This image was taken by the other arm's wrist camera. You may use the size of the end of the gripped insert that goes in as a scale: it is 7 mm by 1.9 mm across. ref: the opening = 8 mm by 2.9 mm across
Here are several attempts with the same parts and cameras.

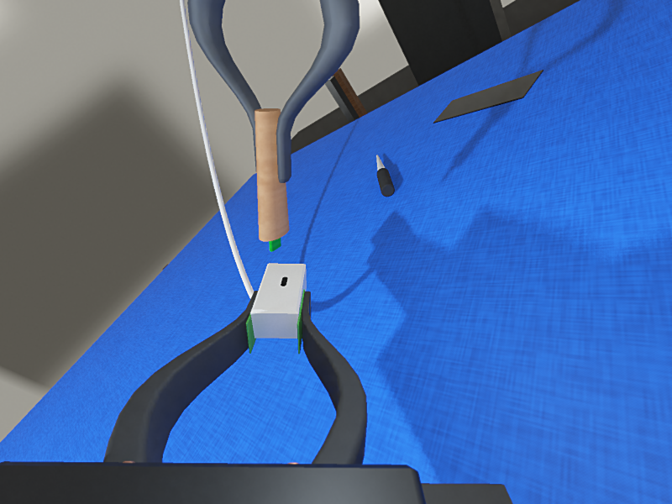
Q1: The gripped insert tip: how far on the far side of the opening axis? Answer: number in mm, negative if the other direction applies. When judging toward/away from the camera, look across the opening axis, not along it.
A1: -2.7
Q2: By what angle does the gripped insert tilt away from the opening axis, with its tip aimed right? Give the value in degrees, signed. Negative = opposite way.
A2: -2.0
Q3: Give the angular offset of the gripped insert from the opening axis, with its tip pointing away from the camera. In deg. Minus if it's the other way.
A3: 1.6
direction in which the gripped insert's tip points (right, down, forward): [-0.06, 0.85, 0.53]
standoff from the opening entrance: 20.5 mm

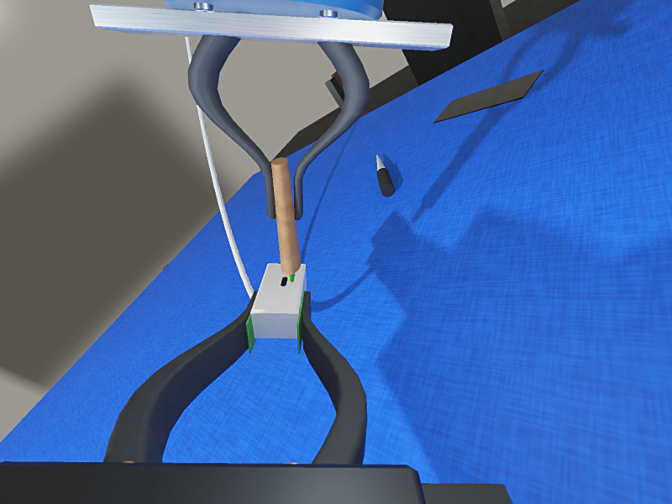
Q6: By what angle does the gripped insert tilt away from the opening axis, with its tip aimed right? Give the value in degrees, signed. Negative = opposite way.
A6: 2.1
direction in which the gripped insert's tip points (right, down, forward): [0.02, 0.86, 0.51]
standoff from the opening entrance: 1.6 mm

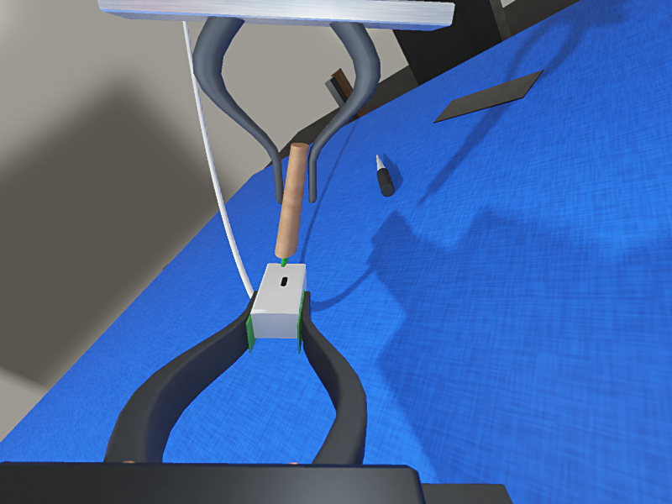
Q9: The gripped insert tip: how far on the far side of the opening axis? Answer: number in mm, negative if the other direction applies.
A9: 4.2
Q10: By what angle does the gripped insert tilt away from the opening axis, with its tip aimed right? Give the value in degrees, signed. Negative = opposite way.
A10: -10.0
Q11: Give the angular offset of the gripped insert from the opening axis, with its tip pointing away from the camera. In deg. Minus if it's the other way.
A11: -0.3
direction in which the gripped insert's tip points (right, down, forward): [-0.19, 0.86, 0.47]
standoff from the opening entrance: 7.5 mm

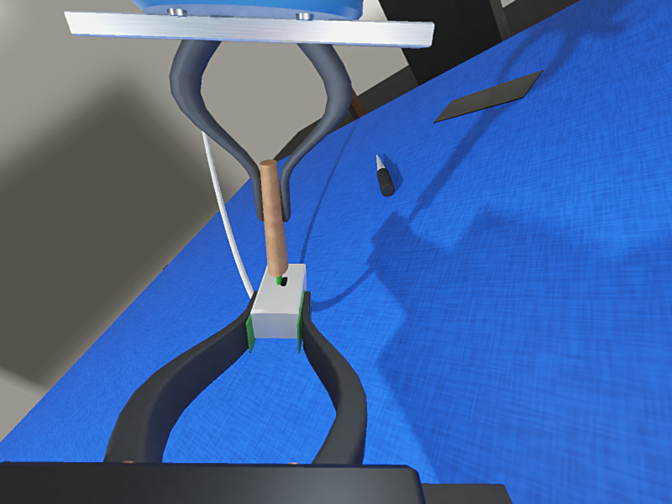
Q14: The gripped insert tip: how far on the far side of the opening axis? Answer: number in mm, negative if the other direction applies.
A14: -0.7
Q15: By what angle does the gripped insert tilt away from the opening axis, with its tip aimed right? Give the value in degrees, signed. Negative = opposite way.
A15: 0.2
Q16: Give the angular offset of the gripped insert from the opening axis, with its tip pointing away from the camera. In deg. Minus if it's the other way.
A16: -2.3
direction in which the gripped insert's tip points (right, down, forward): [-0.01, 0.88, 0.48]
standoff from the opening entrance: 0.9 mm

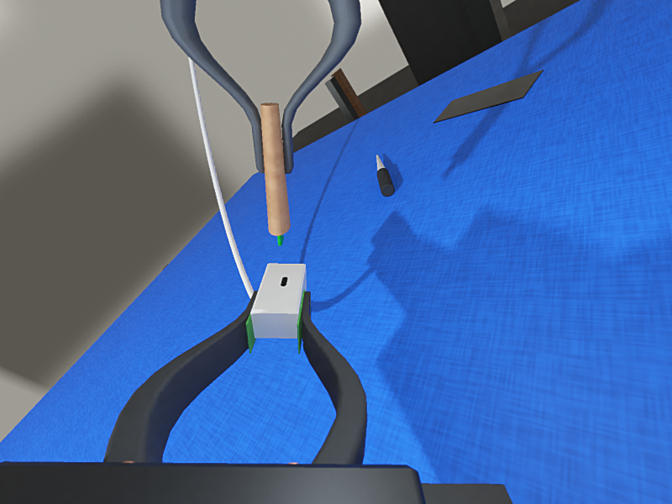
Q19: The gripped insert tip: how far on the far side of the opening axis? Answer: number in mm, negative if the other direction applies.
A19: 0.0
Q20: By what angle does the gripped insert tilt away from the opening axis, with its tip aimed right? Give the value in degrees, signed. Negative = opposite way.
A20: 0.0
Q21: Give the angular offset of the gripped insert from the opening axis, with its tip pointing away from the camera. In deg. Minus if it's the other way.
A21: 0.0
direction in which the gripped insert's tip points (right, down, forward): [-0.02, 0.86, 0.51]
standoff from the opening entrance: 21.8 mm

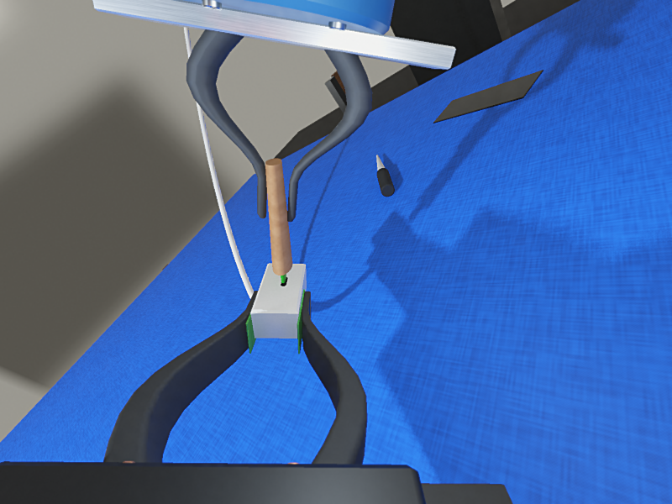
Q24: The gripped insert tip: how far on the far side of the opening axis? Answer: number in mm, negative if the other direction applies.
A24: 0.4
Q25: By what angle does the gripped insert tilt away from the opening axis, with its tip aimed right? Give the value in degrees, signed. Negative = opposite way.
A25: 0.2
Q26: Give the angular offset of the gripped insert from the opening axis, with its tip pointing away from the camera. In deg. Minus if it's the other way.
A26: -0.4
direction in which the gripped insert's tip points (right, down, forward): [-0.01, 0.86, 0.51]
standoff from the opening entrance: 1.2 mm

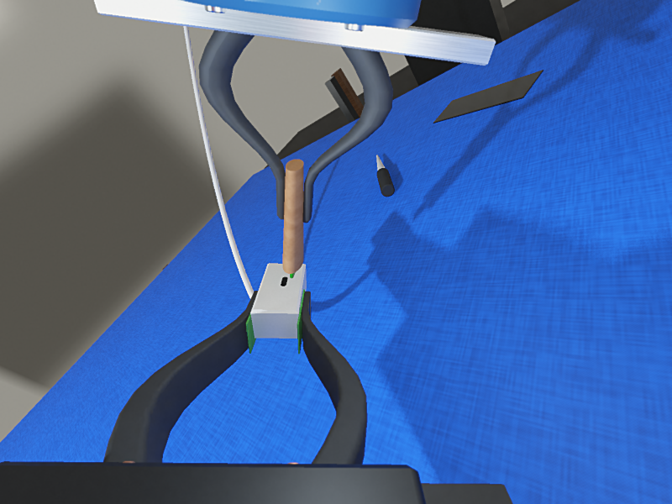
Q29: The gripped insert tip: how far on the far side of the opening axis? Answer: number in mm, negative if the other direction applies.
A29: 2.0
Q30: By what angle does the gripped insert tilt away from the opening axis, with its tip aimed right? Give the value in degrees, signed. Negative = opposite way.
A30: -3.1
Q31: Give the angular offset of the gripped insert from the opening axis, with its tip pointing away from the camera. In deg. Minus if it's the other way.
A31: 9.3
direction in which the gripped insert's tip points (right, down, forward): [-0.10, 0.77, 0.63]
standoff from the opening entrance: 2.7 mm

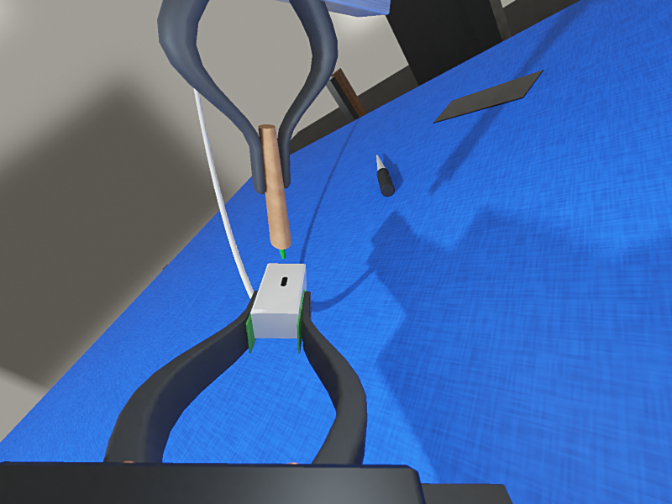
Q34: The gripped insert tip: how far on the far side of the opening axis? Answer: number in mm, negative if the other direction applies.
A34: 1.5
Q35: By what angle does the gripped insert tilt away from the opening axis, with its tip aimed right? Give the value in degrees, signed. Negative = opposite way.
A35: 2.1
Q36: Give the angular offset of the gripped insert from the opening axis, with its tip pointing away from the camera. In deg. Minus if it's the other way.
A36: -0.4
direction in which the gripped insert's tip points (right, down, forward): [0.02, 0.86, 0.51]
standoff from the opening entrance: 14.1 mm
